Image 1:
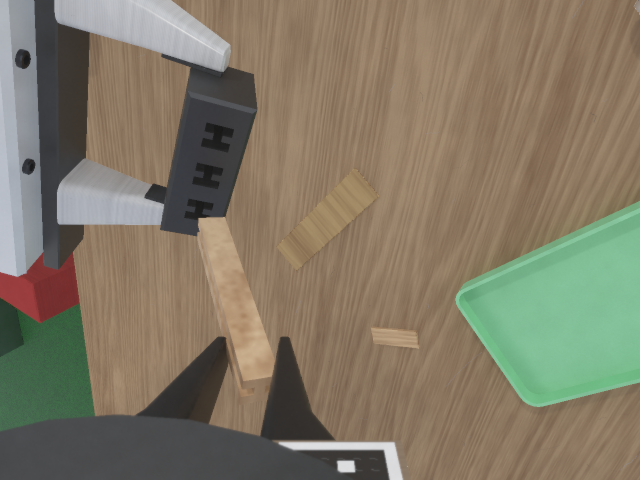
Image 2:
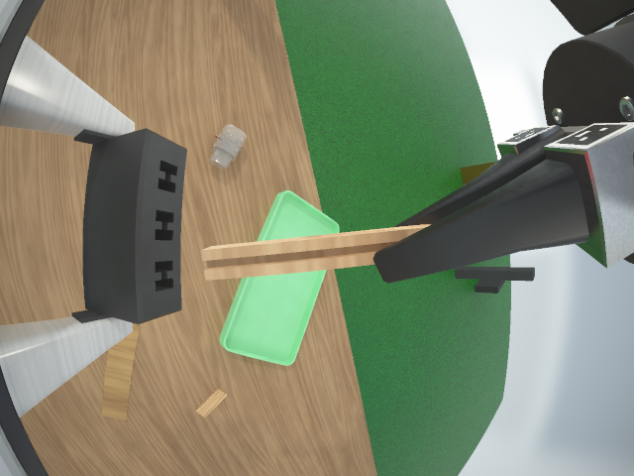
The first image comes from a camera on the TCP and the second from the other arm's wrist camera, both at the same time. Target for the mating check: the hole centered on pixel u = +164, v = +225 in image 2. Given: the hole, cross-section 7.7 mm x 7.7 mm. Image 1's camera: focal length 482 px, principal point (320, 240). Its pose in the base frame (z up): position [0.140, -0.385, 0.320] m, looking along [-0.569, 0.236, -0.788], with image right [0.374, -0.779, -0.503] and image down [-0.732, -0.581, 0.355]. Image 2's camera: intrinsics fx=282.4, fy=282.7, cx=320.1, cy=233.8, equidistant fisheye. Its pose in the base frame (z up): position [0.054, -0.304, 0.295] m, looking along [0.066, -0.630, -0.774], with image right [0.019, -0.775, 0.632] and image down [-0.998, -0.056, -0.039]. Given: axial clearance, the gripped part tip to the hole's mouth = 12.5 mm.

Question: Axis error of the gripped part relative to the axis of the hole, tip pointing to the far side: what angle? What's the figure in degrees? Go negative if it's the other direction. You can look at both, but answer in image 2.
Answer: -10
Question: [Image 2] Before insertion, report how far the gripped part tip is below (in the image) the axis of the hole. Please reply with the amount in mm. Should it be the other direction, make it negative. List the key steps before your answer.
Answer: Tip at (208, 262), hole at (164, 225)
Gap along the axis ≈ 12.5 mm
Pushed straight in, it lands at (171, 260)
Its miss has a component of 34.1 px toward the bottom of the picture
Scale that way ≈ 3.68 px/mm
Offset = 34.1 / 3.68 = 9.3 mm
Answer: 9.3
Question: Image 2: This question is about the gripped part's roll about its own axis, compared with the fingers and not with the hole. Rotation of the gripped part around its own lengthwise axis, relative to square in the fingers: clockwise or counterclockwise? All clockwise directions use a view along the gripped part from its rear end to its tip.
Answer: Clockwise
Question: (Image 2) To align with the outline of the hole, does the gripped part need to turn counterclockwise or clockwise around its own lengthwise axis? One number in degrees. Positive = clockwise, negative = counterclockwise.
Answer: 8
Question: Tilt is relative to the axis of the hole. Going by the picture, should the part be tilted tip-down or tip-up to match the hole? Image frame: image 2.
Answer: tip-up
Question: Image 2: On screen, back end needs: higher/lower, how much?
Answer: Lower, 7°
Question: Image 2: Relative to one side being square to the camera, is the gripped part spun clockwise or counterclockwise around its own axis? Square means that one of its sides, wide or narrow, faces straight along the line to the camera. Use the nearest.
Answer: Counterclockwise
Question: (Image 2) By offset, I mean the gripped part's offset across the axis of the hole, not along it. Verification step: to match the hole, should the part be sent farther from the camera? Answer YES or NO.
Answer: NO
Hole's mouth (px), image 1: (207, 176)
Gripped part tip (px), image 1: (211, 228)
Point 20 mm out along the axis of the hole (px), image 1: (205, 217)
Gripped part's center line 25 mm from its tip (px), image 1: (227, 283)
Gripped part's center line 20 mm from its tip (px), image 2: (284, 255)
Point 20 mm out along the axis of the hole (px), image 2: (228, 225)
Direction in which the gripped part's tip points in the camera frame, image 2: [-0.99, 0.10, -0.02]
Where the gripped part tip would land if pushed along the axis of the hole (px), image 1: (212, 202)
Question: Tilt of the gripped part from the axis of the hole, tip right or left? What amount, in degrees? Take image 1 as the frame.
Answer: 11 deg left
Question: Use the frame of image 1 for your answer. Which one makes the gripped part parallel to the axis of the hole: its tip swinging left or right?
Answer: Right
